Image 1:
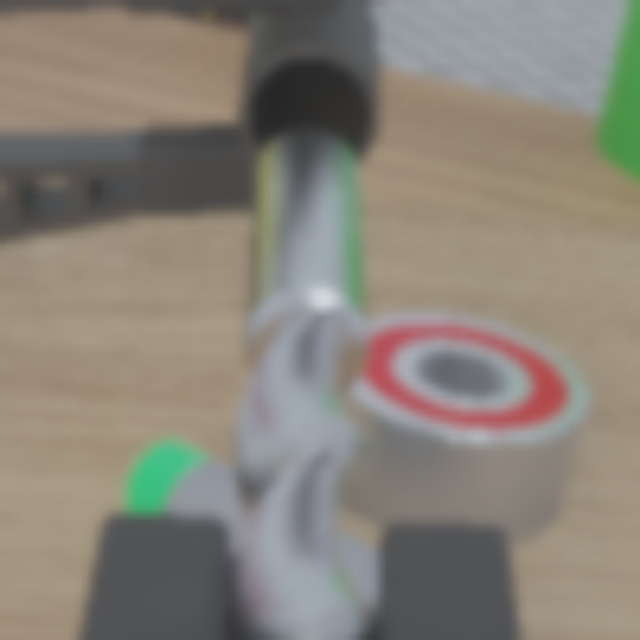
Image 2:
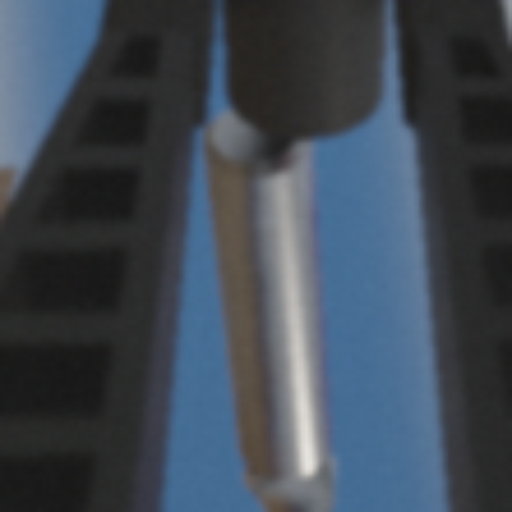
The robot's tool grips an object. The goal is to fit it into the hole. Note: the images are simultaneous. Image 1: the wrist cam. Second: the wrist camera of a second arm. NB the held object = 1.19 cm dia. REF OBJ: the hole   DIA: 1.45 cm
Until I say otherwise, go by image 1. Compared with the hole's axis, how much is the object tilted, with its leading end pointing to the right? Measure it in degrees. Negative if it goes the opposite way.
-1
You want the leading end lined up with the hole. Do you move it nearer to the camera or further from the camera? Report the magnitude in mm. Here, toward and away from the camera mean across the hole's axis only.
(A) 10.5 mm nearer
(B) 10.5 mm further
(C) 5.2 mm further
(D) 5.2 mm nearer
D
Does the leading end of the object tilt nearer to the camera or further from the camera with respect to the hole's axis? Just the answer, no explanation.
further
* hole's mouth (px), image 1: x=309, y=115
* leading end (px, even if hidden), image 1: x=308, y=175
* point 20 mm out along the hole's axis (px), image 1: x=307, y=177
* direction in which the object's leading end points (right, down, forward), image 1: [0.00, -0.42, 0.91]
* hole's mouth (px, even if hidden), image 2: x=304, y=85
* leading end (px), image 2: x=256, y=131
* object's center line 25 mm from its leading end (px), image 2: x=271, y=289
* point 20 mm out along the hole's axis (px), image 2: x=304, y=221
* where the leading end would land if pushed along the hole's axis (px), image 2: x=255, y=88
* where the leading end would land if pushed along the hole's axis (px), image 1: x=308, y=157
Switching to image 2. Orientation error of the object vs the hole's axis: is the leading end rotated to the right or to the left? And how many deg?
left, 3°
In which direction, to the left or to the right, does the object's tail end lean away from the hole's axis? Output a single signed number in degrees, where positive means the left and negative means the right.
-3
